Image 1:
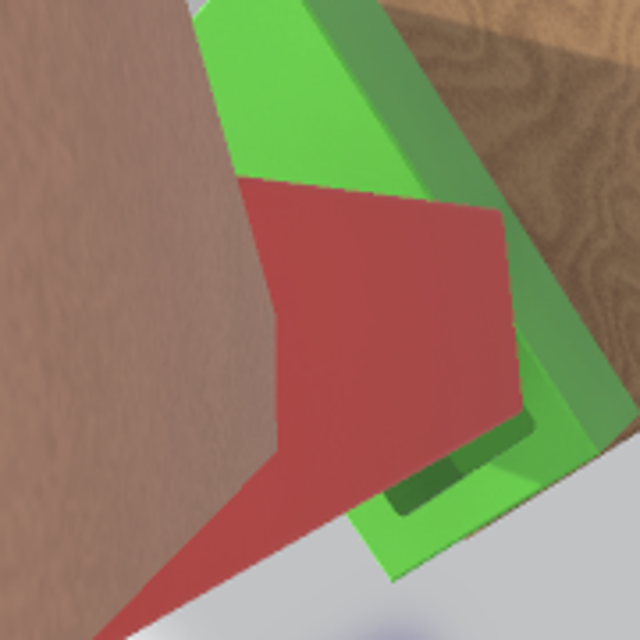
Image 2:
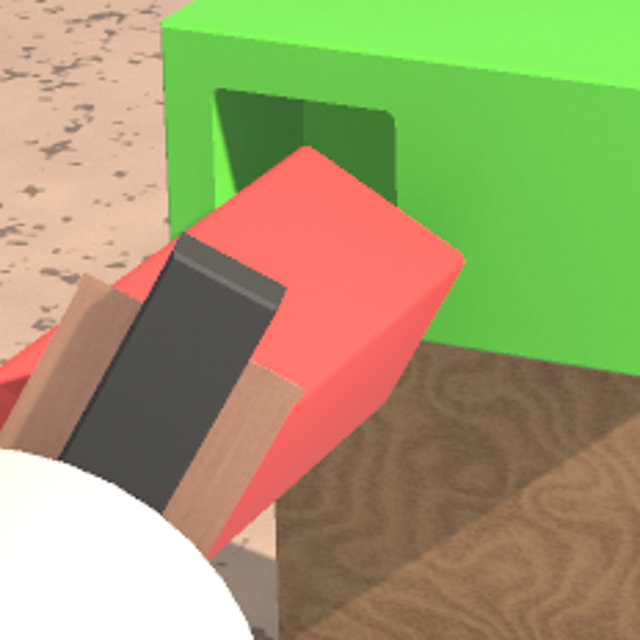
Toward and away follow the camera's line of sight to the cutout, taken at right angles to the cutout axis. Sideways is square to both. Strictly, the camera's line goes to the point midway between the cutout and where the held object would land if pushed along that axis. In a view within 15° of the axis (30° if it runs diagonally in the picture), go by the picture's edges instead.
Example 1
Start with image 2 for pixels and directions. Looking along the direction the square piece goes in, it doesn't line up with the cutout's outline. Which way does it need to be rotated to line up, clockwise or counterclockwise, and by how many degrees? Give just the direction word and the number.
counterclockwise 29
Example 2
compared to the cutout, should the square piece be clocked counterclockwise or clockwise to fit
counterclockwise
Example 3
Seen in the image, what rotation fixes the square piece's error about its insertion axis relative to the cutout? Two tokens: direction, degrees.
anticlockwise 29
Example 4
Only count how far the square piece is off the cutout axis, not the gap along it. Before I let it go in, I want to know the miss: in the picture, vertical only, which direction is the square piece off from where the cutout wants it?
Down
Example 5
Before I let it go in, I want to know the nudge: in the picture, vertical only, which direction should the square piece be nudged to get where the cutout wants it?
Up
